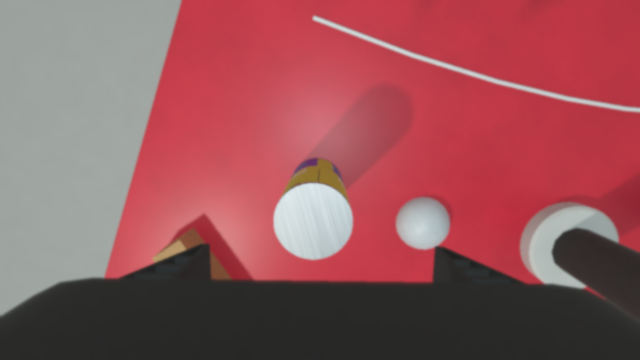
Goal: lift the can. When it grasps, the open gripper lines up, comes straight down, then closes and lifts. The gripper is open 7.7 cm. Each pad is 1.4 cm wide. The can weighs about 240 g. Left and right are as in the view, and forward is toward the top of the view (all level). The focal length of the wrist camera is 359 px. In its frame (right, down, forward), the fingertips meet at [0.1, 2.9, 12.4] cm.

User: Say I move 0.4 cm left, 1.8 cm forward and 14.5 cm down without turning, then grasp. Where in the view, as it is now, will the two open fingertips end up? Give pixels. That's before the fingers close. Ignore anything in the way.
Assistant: [264, 159] and [369, 160]

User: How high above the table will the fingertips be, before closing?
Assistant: 10.4 cm

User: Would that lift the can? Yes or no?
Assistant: No
